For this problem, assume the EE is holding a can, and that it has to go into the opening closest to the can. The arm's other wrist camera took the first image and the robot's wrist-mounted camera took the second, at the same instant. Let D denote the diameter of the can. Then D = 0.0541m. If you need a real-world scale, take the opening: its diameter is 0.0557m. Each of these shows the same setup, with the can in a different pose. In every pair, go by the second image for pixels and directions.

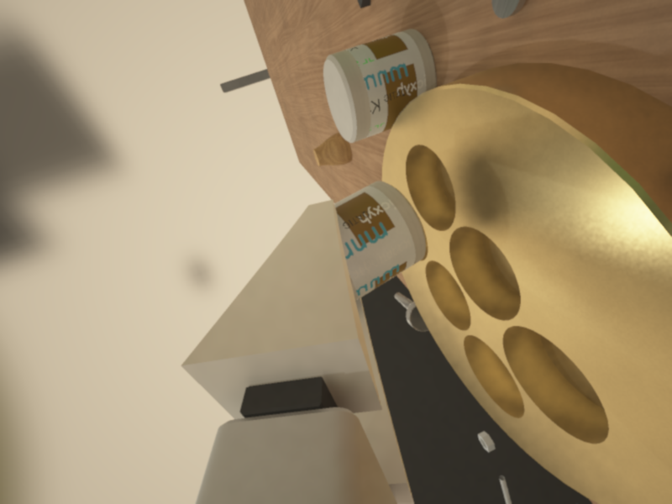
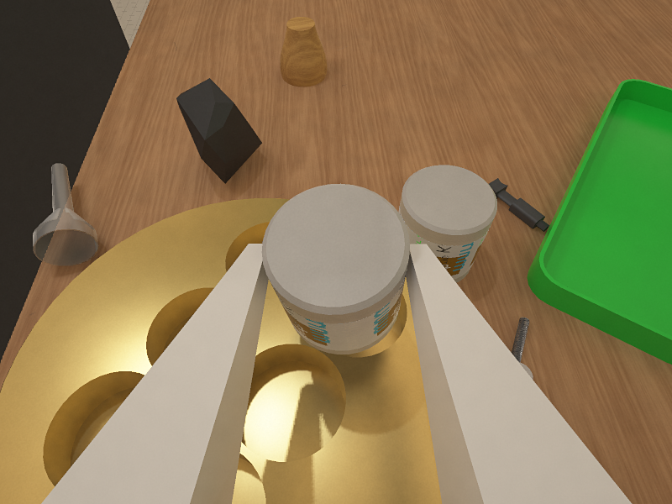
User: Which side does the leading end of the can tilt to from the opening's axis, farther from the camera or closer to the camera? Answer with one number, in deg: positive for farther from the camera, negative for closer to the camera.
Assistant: 8
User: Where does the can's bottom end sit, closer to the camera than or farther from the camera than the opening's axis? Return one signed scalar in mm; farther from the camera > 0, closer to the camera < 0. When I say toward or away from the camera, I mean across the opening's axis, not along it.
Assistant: -9.7
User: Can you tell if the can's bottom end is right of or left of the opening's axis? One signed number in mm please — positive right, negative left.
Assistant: -6.7
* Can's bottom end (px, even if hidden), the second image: (343, 299)
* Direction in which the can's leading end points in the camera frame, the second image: [0.07, 0.46, 0.89]

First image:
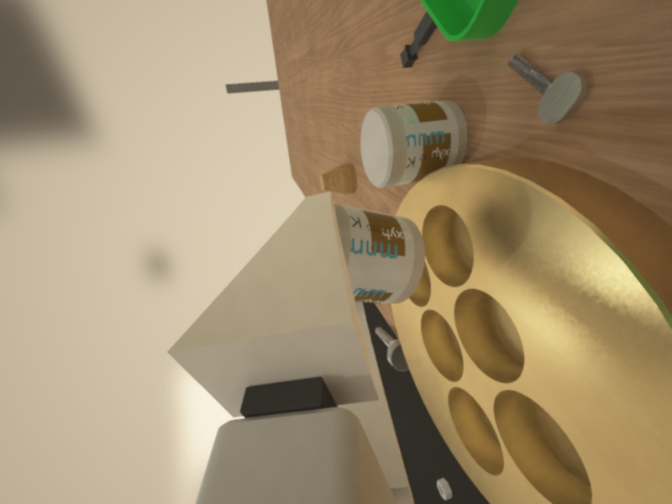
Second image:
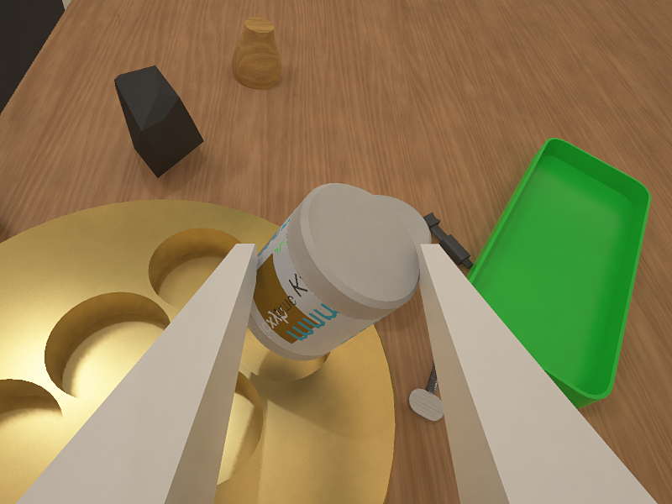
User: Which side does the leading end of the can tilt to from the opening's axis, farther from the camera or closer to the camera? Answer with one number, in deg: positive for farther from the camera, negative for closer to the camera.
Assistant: -4
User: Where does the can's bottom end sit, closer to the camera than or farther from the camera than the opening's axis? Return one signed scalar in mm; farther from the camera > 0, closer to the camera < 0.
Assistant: -4.1
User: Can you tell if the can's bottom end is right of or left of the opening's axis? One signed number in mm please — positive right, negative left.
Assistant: 1.2
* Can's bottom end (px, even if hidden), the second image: (292, 304)
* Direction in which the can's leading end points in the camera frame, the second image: [-0.54, 0.50, 0.68]

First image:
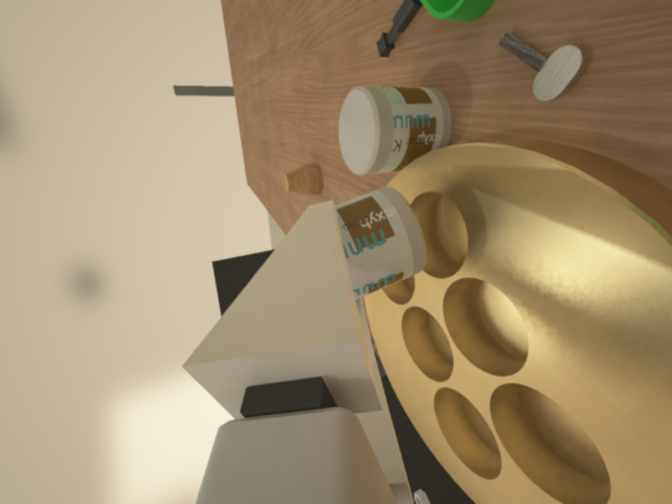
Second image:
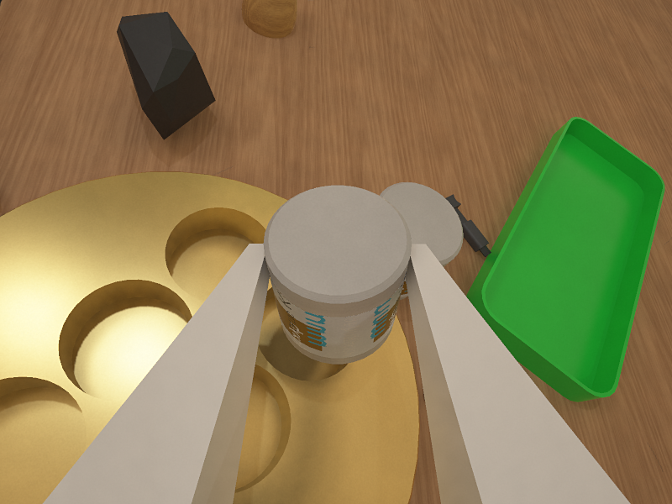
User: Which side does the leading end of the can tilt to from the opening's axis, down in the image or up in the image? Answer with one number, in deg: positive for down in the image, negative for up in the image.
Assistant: 8
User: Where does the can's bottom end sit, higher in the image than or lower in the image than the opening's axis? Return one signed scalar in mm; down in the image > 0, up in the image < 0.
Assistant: -1.0
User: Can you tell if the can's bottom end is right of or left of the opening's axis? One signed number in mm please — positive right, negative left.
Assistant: 8.4
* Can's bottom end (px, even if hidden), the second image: (337, 310)
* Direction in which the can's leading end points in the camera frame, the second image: [0.00, 0.58, 0.81]

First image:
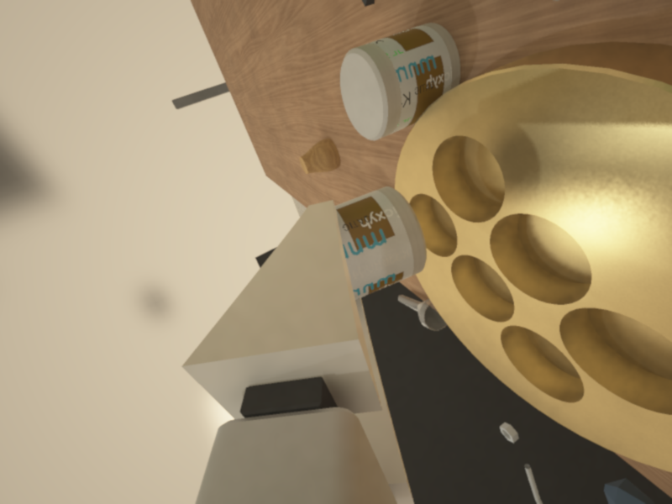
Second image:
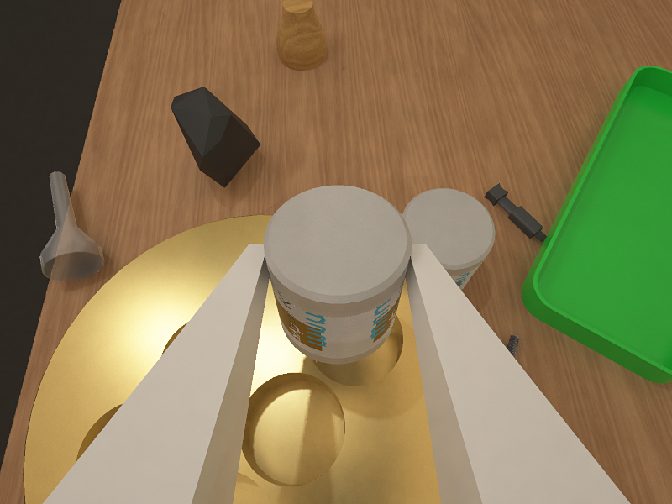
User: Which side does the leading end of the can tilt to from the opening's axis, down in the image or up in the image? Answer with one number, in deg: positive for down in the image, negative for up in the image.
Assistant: 9
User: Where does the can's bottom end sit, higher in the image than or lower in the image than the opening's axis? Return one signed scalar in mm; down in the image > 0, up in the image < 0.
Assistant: 0.5
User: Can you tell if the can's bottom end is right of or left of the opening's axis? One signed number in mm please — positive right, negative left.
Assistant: -9.9
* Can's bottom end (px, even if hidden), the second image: (337, 310)
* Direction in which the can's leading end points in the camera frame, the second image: [0.00, 0.58, 0.81]

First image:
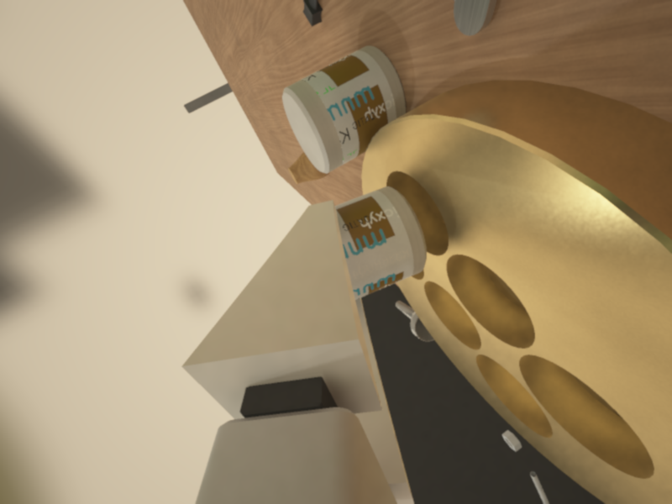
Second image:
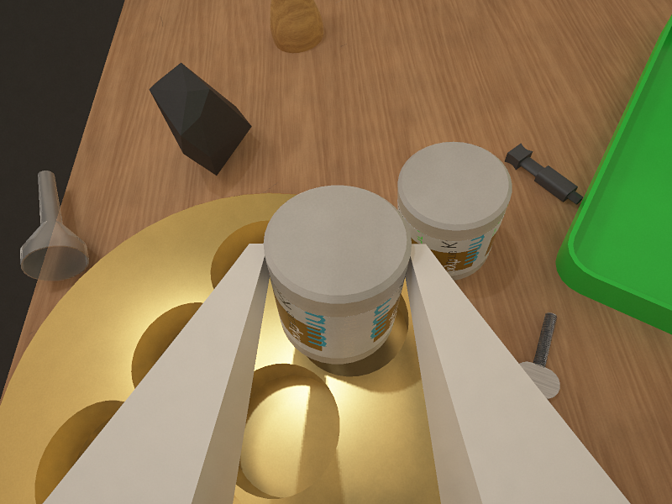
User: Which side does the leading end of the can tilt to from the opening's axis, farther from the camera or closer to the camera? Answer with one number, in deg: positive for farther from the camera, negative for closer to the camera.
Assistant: -4
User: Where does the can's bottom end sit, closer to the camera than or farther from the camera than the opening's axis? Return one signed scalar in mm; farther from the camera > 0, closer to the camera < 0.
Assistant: 2.7
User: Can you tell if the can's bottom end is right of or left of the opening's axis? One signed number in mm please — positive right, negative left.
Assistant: -5.2
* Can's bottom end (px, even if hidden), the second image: (337, 310)
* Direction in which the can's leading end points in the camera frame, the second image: [0.00, 0.58, 0.81]
